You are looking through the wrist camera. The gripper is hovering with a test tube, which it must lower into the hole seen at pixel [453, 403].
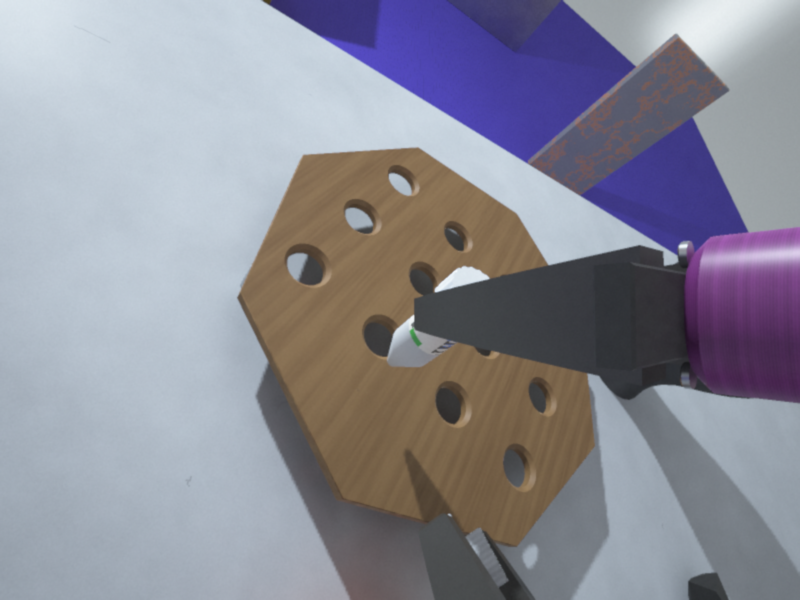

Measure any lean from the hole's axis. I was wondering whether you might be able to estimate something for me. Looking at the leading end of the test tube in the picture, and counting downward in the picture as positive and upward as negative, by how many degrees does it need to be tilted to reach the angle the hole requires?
-5°
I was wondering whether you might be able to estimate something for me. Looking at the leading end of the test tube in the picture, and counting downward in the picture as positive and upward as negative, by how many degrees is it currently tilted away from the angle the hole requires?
+5°
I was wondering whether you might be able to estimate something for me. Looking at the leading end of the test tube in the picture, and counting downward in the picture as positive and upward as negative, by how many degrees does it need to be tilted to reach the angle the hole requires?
-5°
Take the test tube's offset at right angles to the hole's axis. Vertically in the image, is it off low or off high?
High
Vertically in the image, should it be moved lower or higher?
Lower
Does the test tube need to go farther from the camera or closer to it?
Farther from the camera, by 37 mm.
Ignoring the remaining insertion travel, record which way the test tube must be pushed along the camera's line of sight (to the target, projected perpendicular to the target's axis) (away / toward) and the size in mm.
Away, 37 mm
